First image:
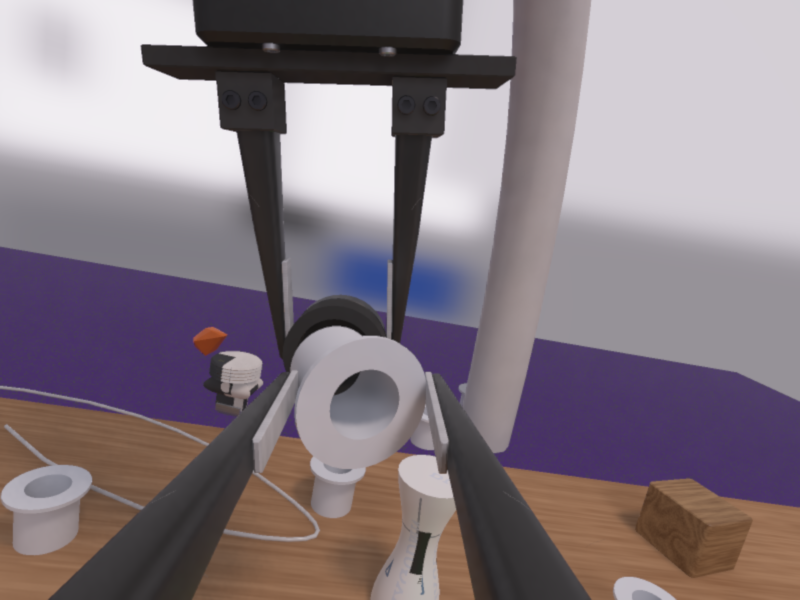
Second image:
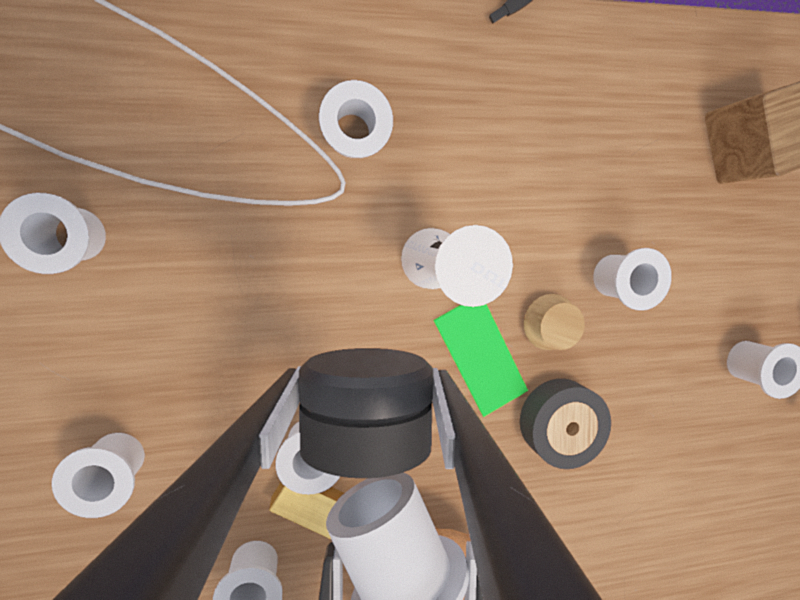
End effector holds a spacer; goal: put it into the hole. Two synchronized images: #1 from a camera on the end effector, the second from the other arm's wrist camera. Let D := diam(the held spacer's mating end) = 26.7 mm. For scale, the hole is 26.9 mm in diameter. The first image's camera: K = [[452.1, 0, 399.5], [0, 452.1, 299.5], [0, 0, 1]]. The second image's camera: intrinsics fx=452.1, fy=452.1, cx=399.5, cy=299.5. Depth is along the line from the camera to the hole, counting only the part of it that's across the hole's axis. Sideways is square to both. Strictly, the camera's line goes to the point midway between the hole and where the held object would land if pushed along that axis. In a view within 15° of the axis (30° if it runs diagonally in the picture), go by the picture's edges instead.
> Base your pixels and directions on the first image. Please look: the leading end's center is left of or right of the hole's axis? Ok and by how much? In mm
right, 0.7 mm
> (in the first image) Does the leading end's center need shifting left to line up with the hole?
yes
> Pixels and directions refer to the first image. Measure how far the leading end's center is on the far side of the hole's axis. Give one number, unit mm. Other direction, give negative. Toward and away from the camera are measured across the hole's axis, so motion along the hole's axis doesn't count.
-1.8
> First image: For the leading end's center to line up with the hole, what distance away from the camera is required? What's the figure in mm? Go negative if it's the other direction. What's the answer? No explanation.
1.8
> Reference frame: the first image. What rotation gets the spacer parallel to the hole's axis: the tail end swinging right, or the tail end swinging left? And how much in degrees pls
left, 22.7°
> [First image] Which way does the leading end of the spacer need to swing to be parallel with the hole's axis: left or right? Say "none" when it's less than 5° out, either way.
right
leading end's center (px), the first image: (332, 367)
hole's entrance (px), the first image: (334, 356)
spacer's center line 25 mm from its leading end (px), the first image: (360, 398)
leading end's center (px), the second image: (370, 501)
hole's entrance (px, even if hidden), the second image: (366, 445)
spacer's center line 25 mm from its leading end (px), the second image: (404, 576)
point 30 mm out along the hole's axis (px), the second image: (365, 546)
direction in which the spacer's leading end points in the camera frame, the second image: [-0.39, -0.91, -0.14]
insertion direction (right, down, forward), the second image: [0.01, -0.99, -0.11]
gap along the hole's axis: 15.7 mm
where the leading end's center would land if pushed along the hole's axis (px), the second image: (370, 447)
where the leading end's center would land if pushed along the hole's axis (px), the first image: (338, 352)
